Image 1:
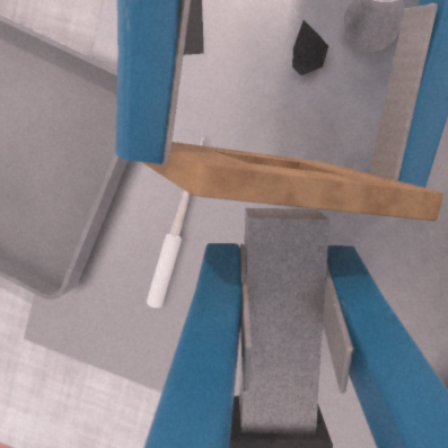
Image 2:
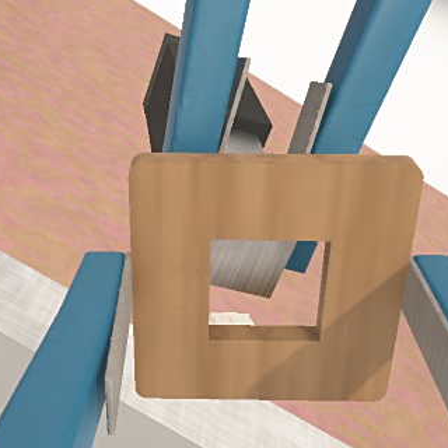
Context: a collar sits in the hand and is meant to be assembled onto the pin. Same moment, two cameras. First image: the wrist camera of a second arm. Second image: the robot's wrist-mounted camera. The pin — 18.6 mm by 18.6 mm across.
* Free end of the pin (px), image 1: x=284, y=213
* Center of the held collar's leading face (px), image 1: x=272, y=187
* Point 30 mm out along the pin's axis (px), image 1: x=290, y=86
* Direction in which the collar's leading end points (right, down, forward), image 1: [-0.15, 0.96, 0.25]
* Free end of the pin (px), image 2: x=247, y=256
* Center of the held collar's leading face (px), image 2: x=265, y=278
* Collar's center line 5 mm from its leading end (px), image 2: x=267, y=289
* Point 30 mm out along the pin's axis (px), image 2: x=275, y=339
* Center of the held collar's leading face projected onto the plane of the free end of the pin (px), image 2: x=259, y=263
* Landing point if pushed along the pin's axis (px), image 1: x=271, y=212

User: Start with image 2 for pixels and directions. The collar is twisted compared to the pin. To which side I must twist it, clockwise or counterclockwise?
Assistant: Clockwise

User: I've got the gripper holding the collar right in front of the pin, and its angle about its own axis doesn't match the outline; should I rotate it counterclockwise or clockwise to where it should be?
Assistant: Rotate it 18° clockwise.

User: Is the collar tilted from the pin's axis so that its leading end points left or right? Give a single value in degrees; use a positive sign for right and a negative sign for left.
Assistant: 5

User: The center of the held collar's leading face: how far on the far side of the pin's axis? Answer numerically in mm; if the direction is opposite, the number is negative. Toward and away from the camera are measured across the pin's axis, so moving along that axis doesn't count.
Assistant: 2.7

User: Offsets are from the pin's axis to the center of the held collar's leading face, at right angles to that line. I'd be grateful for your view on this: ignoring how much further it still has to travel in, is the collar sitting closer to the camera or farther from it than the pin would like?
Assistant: farther

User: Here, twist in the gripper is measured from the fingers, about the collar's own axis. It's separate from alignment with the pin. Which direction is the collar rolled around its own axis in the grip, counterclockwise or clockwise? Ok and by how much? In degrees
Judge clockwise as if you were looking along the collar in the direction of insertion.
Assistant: 0°

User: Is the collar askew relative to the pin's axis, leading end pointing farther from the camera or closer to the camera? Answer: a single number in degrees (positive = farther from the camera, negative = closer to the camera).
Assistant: 6

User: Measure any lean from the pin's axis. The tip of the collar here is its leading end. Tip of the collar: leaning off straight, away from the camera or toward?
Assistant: Away

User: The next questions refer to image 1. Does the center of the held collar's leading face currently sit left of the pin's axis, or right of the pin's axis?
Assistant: Left
